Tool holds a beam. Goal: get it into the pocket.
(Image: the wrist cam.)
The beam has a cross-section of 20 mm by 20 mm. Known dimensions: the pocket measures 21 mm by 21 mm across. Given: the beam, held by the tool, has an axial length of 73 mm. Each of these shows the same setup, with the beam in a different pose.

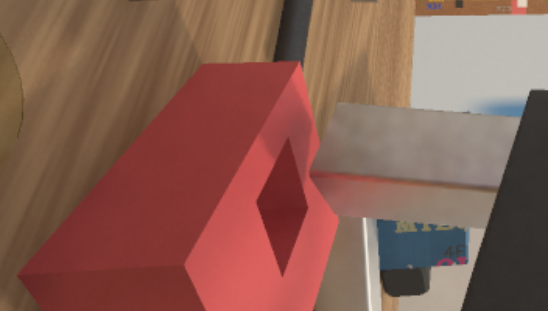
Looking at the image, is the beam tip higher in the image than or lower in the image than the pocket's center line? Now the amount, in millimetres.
9.6 mm higher
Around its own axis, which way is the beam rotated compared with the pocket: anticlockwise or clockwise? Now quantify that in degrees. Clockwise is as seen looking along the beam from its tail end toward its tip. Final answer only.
20° anticlockwise
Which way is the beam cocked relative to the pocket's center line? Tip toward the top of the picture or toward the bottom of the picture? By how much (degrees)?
8° up

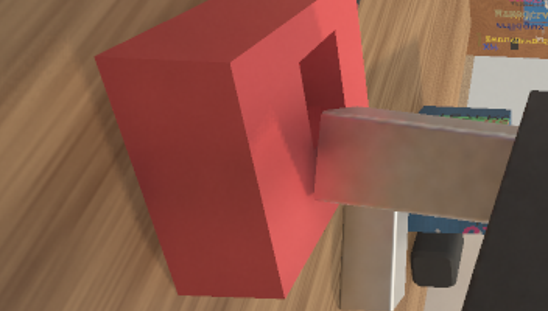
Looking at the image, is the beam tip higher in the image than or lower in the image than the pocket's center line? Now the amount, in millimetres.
14.4 mm lower
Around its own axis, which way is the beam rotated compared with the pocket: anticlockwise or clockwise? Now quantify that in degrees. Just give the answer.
23° clockwise
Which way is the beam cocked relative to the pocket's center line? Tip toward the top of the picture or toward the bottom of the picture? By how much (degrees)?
5° up

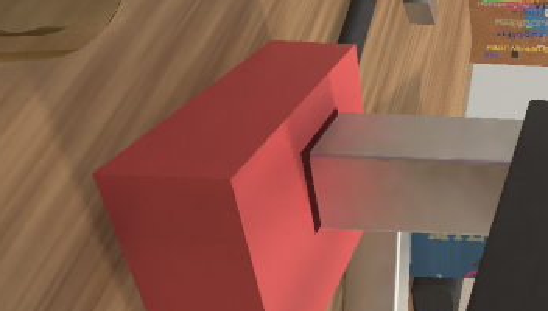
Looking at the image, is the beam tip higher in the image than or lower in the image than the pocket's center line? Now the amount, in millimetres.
0.0 mm
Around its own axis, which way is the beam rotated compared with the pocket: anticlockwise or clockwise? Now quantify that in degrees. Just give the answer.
0°
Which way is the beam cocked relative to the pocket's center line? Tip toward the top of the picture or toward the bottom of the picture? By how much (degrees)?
0°

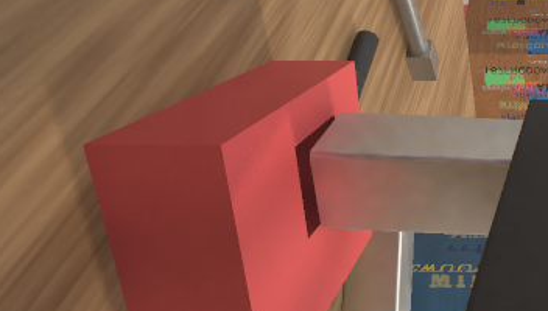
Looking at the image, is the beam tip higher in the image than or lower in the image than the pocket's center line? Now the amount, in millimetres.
1.2 mm higher
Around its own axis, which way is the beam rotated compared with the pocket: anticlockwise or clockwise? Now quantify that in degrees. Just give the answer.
9° anticlockwise
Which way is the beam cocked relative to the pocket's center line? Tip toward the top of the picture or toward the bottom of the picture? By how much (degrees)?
2° up

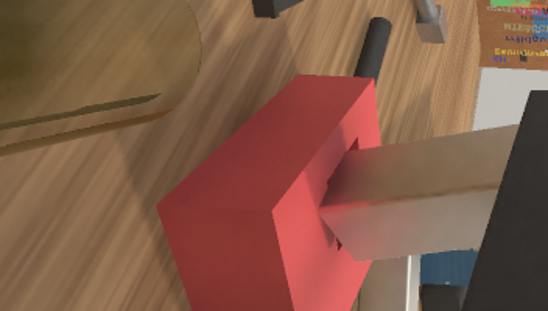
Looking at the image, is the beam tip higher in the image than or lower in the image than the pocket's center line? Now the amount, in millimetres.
3.4 mm lower
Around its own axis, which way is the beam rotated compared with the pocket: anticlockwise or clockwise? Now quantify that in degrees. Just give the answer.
12° anticlockwise
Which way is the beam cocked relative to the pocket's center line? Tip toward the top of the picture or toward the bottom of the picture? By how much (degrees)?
10° down

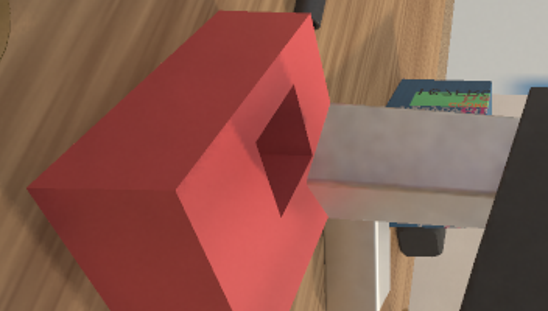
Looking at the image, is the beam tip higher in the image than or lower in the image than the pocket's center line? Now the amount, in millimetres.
2.4 mm lower
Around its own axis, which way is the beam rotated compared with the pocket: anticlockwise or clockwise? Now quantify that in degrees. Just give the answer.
22° anticlockwise
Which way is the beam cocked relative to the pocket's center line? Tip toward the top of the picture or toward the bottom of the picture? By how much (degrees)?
3° up

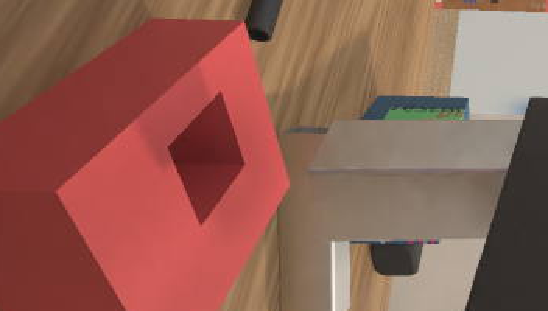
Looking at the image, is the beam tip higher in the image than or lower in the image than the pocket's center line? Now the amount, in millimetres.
4.3 mm lower
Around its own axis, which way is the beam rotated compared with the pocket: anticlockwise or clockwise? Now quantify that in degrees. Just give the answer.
1° clockwise
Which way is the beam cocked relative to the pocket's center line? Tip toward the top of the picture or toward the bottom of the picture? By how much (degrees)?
2° down

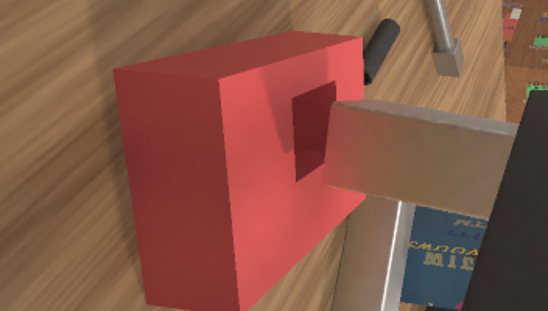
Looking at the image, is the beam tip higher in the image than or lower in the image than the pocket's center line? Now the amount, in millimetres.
1.9 mm lower
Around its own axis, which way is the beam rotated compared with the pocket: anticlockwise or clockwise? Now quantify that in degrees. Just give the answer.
11° clockwise
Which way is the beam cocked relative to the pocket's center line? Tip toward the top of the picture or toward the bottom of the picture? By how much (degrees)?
4° up
